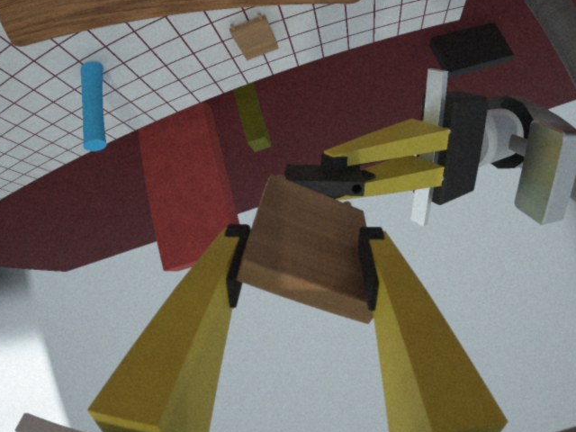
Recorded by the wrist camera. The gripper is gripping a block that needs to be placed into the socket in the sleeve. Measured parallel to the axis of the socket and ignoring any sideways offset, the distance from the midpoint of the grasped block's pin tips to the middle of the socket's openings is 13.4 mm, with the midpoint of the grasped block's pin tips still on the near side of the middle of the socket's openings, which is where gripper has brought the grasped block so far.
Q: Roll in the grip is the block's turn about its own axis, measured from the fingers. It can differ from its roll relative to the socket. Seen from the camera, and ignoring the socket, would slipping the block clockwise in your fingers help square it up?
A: No
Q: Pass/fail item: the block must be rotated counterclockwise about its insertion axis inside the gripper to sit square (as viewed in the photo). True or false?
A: True
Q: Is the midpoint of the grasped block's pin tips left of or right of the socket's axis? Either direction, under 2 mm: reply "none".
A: left
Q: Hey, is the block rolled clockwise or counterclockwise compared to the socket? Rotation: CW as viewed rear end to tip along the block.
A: clockwise
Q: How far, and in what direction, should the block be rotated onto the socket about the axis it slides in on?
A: 22 degrees counterclockwise
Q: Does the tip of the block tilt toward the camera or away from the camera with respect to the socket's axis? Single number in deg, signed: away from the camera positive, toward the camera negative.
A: -1
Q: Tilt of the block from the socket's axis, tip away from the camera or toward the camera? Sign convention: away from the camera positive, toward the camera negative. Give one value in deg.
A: -1
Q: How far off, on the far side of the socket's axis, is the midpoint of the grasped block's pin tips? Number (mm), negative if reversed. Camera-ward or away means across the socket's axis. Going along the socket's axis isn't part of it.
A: -4.4
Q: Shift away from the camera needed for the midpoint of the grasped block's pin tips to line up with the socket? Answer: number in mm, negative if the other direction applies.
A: 4.4
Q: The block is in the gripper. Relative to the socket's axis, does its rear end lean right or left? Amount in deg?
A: left, 1 deg
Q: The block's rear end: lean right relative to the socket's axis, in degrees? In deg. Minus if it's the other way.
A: -1
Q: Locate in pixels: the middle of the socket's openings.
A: (323, 188)
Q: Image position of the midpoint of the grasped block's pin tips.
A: (314, 191)
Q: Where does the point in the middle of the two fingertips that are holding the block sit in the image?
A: (304, 238)
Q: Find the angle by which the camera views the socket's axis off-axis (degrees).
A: 24 deg
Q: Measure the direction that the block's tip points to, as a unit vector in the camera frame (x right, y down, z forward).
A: [0.01, -0.41, 0.91]
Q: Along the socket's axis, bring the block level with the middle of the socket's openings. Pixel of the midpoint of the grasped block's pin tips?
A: (314, 180)
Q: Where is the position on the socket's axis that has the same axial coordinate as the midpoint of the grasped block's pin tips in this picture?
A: (324, 199)
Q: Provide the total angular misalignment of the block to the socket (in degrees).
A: 1 deg
